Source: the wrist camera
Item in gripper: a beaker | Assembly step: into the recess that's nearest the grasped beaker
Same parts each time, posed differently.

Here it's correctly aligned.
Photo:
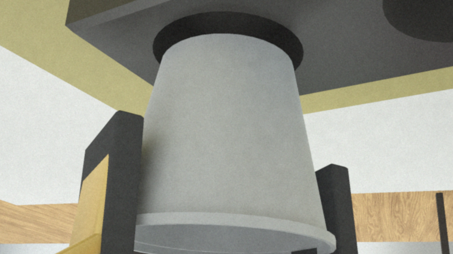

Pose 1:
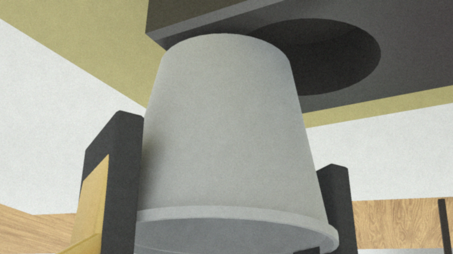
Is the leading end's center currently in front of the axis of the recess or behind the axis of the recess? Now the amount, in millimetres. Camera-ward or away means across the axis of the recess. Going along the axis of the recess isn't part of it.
In front, 1.6 mm
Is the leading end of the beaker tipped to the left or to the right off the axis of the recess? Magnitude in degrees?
Left, 1°
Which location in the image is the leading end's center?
(225, 71)
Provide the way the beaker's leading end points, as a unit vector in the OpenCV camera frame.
[0.03, -0.92, 0.40]
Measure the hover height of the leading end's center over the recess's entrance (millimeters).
3.6 mm

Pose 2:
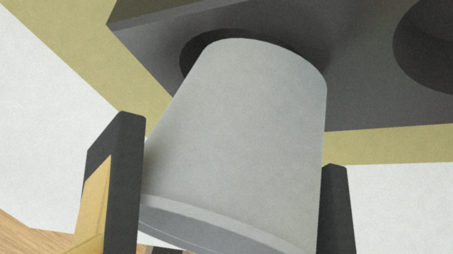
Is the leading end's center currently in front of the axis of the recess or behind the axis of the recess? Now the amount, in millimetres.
In front, 8.3 mm
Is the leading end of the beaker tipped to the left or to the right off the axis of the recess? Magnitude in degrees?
Right, 4°
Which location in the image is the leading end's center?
(262, 77)
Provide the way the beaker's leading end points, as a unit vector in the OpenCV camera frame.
[0.31, -0.89, 0.35]
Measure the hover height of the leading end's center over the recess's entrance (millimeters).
4.7 mm

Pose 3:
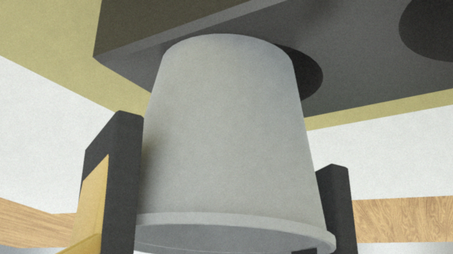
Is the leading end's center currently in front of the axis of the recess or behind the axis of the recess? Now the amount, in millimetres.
In front, 5.6 mm
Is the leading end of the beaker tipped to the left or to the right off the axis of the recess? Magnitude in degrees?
0°
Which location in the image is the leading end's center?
(227, 69)
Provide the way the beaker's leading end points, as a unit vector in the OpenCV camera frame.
[0.05, -0.93, 0.36]
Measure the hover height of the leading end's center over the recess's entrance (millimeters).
0.2 mm

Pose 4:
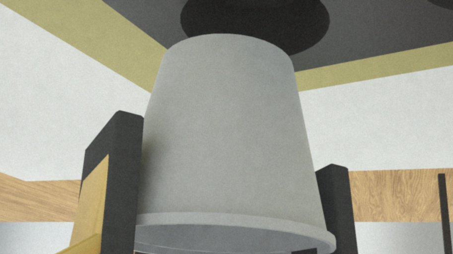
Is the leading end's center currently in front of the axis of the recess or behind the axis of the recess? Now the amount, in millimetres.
Behind, 1.1 mm
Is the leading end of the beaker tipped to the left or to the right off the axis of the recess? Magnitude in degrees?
0°
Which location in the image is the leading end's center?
(227, 69)
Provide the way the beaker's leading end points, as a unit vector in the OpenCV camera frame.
[0.05, -0.93, 0.36]
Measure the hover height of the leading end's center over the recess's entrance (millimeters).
12.7 mm

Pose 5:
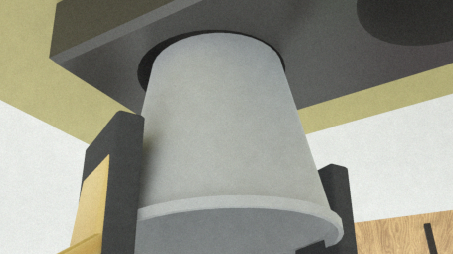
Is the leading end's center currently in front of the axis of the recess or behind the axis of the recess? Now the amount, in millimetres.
In front, 2.0 mm
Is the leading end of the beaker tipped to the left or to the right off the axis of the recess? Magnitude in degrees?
0°
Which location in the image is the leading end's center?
(216, 73)
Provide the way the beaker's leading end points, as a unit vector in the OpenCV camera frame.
[-0.04, -0.89, 0.45]
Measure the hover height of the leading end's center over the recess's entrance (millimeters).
0.5 mm

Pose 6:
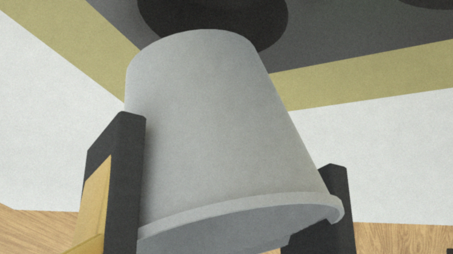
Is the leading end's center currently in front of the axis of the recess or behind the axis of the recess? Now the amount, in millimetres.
Behind, 6.1 mm
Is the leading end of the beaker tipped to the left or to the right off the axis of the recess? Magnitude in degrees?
Left, 20°
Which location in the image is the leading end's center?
(192, 69)
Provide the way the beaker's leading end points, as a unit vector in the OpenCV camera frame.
[-0.20, -0.90, 0.39]
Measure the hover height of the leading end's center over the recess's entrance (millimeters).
13.7 mm

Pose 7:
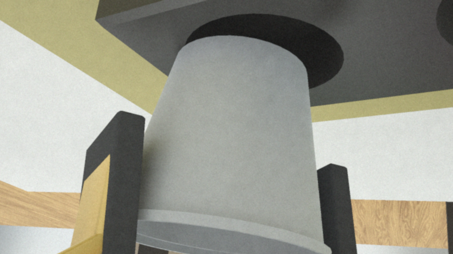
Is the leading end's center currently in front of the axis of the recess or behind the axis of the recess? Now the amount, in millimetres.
Behind, 5.5 mm
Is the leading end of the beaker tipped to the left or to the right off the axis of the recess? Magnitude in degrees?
Right, 2°
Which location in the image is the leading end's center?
(241, 71)
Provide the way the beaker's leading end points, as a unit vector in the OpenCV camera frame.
[0.15, -0.93, 0.34]
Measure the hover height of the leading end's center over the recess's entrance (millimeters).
0.8 mm
